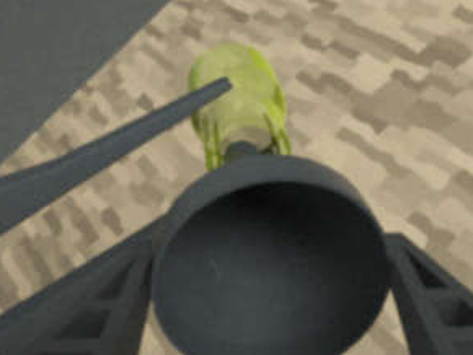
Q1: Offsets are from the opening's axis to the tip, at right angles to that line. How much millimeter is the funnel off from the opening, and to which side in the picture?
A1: 2 mm to the left

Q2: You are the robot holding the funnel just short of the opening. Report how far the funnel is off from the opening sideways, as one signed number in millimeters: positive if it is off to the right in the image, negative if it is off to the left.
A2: -2 mm

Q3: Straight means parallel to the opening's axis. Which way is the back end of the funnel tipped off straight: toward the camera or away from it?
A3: The back end is tipped toward the camera.

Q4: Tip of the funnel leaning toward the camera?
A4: No

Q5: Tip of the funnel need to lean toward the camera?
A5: Yes

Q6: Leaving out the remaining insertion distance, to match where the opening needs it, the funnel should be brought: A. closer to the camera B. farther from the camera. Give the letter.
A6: B

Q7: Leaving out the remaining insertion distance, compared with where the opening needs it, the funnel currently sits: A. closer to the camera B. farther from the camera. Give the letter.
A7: A
